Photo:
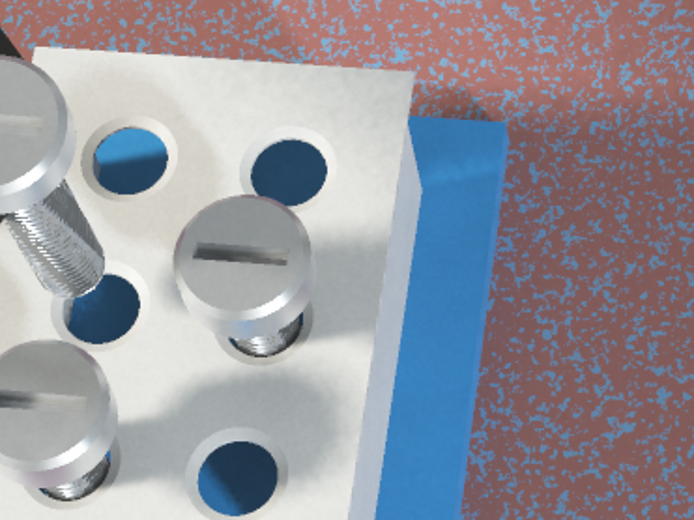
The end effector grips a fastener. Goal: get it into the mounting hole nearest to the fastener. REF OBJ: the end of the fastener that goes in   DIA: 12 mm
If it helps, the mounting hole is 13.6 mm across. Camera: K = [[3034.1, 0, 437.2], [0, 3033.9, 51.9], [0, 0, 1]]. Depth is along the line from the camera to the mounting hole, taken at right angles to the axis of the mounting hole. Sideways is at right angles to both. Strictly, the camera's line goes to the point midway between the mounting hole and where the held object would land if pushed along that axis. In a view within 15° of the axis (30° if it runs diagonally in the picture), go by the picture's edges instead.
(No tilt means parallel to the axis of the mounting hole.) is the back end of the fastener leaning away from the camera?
no

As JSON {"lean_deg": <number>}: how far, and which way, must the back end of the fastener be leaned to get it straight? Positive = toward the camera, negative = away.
{"lean_deg": -6}

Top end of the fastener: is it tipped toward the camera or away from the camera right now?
toward

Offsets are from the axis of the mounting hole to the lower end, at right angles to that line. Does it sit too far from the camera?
Yes.

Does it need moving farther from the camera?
No.

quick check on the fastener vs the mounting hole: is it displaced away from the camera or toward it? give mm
away from the camera, 2.5 mm

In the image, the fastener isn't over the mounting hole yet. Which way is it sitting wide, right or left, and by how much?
Left, 1.6 mm

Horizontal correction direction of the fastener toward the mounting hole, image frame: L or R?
R
